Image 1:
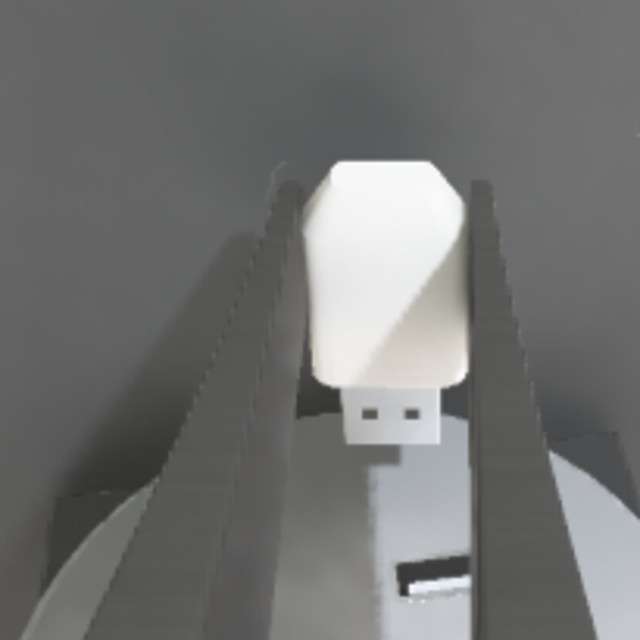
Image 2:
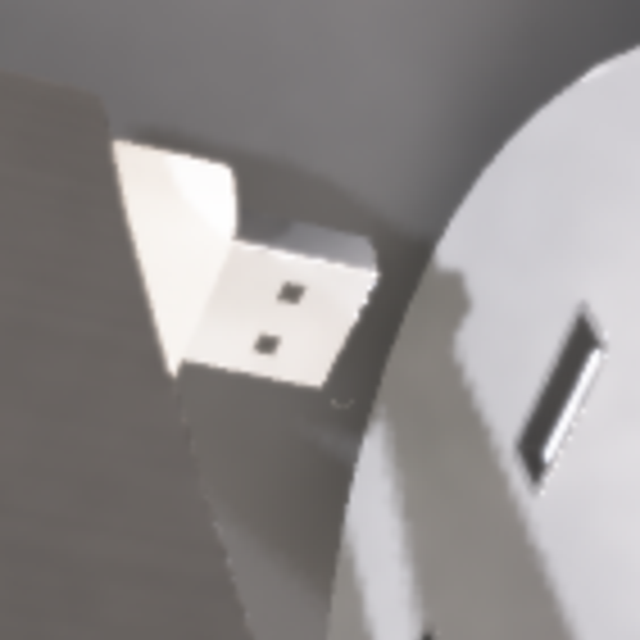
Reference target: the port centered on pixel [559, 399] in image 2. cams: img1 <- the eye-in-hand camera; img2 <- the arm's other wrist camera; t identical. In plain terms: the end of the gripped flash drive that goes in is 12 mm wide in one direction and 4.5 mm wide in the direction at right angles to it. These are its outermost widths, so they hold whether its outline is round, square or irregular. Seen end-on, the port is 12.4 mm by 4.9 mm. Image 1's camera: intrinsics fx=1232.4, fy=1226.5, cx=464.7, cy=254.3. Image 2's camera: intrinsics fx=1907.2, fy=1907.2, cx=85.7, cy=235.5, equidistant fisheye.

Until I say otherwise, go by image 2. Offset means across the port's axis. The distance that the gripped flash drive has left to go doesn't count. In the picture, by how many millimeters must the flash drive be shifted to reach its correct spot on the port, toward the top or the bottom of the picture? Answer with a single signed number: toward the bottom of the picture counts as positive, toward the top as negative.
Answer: +3.7 mm
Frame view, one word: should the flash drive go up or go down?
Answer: down
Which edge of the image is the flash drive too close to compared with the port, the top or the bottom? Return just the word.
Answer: top
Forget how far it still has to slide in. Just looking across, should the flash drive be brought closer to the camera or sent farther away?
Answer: closer
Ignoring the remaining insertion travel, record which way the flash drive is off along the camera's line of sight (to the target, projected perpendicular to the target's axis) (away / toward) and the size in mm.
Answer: Away, 14.8 mm
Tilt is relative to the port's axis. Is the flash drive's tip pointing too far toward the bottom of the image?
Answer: Yes
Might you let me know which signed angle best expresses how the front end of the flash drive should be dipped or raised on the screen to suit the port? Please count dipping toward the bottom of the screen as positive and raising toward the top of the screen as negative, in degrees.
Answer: -3°
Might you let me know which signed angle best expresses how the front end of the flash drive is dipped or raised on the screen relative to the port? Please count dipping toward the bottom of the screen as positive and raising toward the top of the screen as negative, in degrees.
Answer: +3°
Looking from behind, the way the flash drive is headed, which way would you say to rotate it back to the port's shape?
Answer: Counterclockwise.
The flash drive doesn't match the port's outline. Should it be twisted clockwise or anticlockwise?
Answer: anticlockwise
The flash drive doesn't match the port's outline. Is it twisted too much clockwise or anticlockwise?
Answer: clockwise
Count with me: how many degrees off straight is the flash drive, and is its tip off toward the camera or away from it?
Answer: 2 degrees, toward the camera.
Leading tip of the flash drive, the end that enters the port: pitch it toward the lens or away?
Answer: Away
